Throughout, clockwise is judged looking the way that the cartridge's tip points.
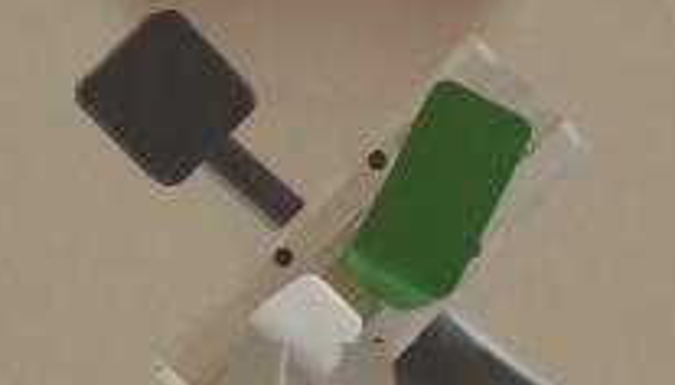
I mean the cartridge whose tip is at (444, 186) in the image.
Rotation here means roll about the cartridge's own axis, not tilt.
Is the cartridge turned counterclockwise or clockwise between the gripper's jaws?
Clockwise
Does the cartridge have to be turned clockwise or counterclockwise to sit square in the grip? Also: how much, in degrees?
17° counterclockwise
